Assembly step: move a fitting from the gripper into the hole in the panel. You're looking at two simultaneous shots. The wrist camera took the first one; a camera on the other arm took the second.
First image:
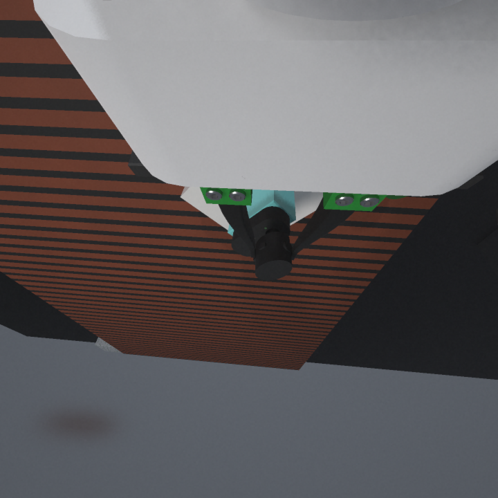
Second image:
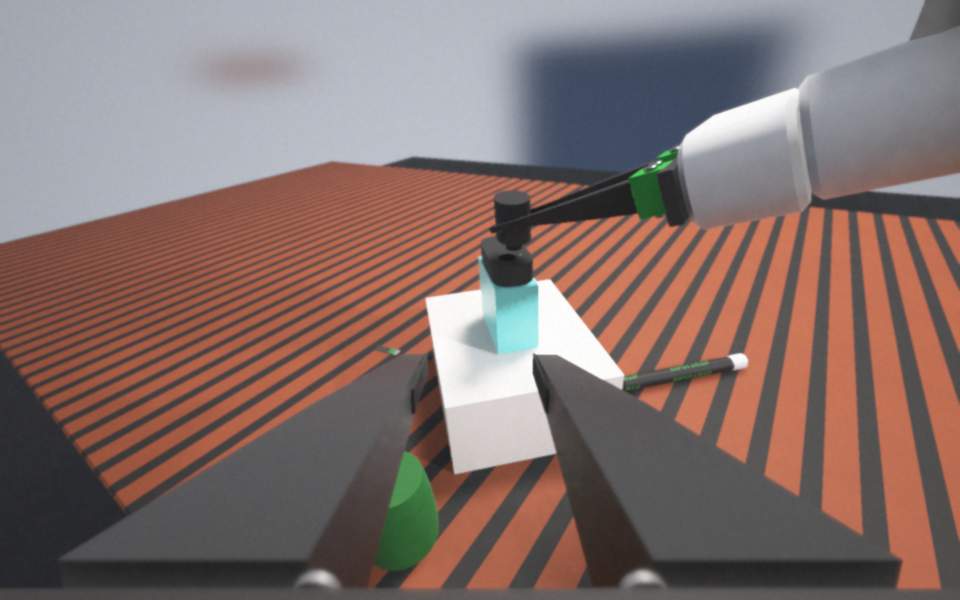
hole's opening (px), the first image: (273, 233)
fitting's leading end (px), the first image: (272, 236)
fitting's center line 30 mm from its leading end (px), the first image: (273, 267)
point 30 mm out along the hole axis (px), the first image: (272, 263)
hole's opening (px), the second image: (507, 257)
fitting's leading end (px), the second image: (514, 247)
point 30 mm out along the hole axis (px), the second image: (505, 212)
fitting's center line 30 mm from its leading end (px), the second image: (511, 202)
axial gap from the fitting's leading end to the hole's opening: 0.0072 m
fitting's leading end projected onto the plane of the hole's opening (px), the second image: (514, 258)
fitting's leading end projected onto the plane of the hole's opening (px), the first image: (272, 229)

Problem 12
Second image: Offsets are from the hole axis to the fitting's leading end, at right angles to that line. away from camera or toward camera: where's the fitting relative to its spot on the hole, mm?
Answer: toward camera, 1.7 mm

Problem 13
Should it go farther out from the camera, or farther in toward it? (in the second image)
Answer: Farther out from the camera, 1.7 mm.

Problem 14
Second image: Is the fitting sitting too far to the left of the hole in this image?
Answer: No

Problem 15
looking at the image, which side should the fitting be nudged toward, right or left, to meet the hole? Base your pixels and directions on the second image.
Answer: left
